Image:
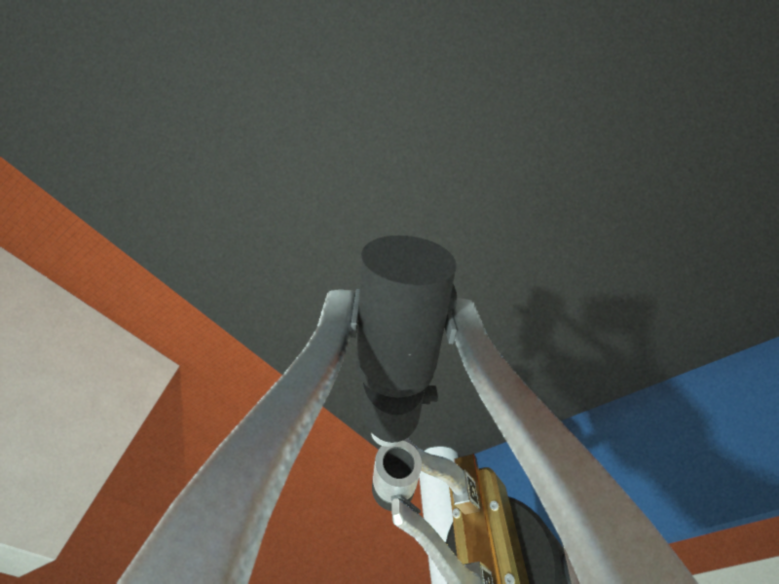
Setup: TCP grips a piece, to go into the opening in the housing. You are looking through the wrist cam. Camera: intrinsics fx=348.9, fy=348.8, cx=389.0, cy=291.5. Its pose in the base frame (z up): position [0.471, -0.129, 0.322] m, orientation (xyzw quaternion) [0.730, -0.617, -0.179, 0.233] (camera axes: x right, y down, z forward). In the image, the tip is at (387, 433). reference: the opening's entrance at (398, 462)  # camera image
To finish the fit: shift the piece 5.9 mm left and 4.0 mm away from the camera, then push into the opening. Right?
No. That move goes the wrong way. Tilt the piece's tail end 9° toward the camera, pivoting on its tip. Shift the piece 5.9 mm right and 4.0 mm away from the camera. Then push it straight in.

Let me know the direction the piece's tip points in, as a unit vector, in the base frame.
[-0.99, -0.09, 0.08]

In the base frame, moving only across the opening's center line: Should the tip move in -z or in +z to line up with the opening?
-z

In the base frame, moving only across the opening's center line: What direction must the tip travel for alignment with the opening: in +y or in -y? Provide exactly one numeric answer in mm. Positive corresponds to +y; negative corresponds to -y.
-6.6

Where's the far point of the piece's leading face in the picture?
(390, 420)

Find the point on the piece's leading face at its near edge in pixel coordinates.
(384, 446)

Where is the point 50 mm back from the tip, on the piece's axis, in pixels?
(402, 306)

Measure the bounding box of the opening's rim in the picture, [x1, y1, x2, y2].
[383, 447, 413, 477]

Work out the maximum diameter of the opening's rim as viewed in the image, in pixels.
31 px

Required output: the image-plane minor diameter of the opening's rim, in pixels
29 px

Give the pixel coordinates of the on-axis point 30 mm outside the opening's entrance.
(408, 419)

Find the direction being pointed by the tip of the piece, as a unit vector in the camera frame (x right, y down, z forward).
[-0.08, 0.87, 0.49]

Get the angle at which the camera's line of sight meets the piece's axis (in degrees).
39°

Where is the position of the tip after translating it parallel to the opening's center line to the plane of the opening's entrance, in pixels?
(381, 468)

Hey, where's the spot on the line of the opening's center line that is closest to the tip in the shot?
(406, 426)

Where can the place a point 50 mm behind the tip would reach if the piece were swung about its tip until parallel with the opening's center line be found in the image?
(404, 325)
